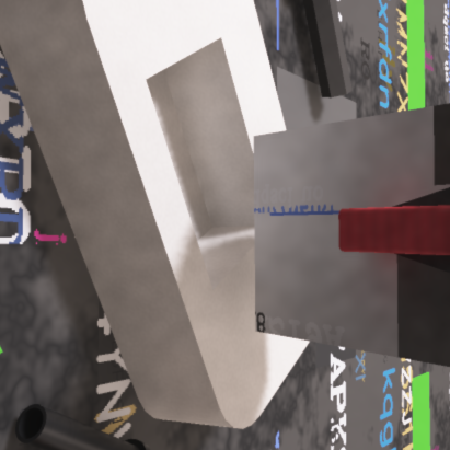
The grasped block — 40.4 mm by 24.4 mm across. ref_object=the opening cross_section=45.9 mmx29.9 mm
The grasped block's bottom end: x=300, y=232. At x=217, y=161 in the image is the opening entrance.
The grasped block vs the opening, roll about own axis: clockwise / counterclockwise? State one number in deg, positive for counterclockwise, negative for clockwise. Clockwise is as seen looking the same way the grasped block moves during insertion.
-26.9
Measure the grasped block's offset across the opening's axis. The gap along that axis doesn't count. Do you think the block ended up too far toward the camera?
No
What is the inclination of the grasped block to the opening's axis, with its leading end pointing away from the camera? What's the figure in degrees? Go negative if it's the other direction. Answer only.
24.2
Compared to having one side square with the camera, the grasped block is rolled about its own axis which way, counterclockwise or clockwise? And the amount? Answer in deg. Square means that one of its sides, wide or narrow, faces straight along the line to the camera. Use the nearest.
counterclockwise, 1.2°
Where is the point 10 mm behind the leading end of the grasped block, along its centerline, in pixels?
x=330, y=232
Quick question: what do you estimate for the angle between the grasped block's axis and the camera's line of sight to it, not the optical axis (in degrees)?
38.8°
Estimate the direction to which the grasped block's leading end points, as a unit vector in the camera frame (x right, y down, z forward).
[-0.60, 0.00, 0.80]
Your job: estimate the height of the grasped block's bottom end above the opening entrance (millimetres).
14.1 mm
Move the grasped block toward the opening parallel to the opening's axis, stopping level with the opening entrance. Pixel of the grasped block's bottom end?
x=244, y=234
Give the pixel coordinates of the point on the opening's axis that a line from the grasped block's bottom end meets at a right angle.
x=275, y=156
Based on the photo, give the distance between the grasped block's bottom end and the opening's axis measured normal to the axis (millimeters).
18.8 mm
